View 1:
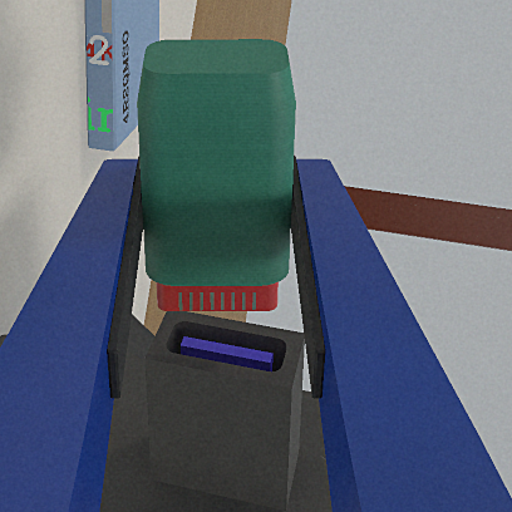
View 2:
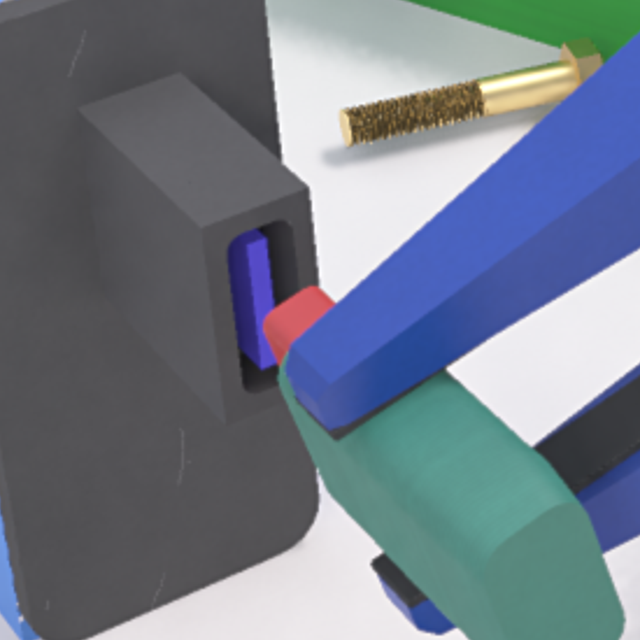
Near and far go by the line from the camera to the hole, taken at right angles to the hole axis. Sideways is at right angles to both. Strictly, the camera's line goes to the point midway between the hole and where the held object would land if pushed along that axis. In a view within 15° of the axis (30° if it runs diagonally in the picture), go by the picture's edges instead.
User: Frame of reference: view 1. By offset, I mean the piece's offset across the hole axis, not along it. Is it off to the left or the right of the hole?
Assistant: left
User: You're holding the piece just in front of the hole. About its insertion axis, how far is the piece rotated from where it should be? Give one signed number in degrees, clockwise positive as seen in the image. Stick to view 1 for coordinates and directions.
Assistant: -15°
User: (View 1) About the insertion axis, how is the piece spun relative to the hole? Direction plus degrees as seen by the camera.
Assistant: CCW 15°
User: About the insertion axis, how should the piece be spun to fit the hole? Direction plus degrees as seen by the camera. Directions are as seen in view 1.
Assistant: CW 15°
